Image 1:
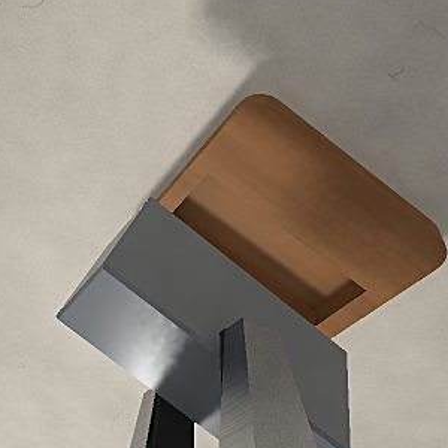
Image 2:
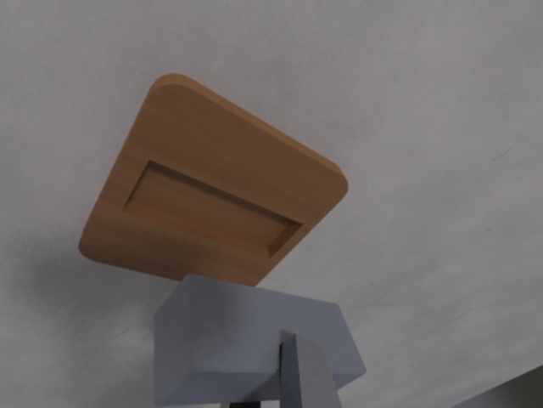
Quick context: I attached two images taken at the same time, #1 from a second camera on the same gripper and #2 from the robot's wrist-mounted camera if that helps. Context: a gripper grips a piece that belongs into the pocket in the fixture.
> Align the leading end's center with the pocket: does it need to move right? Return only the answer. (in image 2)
No
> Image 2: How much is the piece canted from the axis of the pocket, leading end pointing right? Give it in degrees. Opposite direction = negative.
-3
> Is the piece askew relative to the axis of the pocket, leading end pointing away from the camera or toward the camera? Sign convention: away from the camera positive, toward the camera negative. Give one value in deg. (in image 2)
-2
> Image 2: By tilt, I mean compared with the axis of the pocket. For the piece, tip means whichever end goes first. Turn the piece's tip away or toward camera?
away
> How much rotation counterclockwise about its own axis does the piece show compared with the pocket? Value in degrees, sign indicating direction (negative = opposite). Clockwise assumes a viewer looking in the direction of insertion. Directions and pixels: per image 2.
-1
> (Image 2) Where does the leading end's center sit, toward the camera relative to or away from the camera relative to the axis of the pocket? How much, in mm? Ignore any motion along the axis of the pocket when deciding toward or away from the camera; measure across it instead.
Away, 11.7 mm
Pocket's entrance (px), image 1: [265, 255]
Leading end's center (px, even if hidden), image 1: [225, 295]
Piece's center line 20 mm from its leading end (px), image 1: [203, 368]
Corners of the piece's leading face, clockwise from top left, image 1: [152, 198], [342, 349], [289, 381], [112, 244]
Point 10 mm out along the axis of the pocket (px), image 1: [262, 278]
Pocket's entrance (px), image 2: [220, 218]
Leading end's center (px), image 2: [256, 306]
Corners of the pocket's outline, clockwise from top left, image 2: [149, 159], [303, 224], [269, 259], [121, 211]
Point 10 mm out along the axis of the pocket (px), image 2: [222, 239]
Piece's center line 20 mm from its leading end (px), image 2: [271, 372]
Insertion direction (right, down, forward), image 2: [-0.19, -0.67, 0.72]
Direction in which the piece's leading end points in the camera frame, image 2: [-0.24, -0.69, 0.68]
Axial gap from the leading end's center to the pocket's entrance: 29.6 mm
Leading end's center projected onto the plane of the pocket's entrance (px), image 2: [244, 237]
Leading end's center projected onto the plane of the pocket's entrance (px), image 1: [241, 220]
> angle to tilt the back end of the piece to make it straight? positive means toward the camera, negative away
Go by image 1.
-2°
